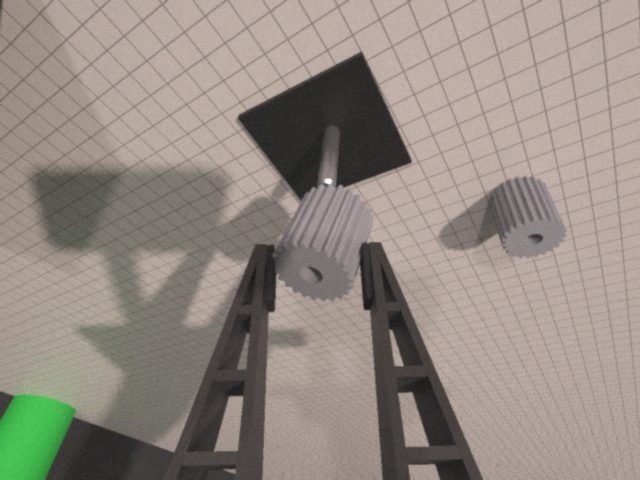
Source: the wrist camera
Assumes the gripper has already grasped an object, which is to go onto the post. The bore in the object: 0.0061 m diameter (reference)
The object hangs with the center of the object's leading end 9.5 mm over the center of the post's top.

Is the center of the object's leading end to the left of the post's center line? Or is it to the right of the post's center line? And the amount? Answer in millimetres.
3.7 mm right
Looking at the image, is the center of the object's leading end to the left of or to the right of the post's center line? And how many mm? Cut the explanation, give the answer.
3.7 mm right
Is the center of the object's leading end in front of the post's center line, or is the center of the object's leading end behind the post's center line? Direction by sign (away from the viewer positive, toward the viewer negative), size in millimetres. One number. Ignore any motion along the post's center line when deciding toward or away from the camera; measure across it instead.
1.1
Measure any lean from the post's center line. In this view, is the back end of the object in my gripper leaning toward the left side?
Yes
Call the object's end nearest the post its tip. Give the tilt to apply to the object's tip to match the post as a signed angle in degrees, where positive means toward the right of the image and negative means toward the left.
-13°
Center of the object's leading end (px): (336,214)
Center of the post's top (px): (326,187)
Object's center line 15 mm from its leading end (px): (320,251)
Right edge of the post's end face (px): (332,188)
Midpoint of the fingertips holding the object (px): (318,251)
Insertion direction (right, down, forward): [0.08, -0.75, 0.66]
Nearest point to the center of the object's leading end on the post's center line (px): (323,210)
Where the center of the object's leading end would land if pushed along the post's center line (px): (338,191)
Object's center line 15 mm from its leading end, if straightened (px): (333,255)
